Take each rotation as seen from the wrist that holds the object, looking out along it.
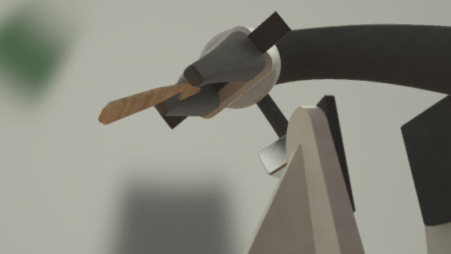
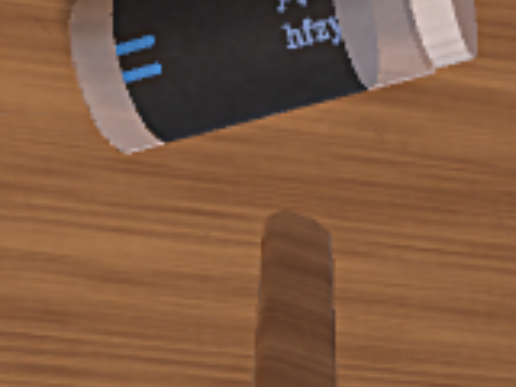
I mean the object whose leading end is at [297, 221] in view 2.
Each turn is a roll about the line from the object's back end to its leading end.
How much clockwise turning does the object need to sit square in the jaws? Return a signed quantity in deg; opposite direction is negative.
-18
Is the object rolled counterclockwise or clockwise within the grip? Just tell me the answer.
Clockwise
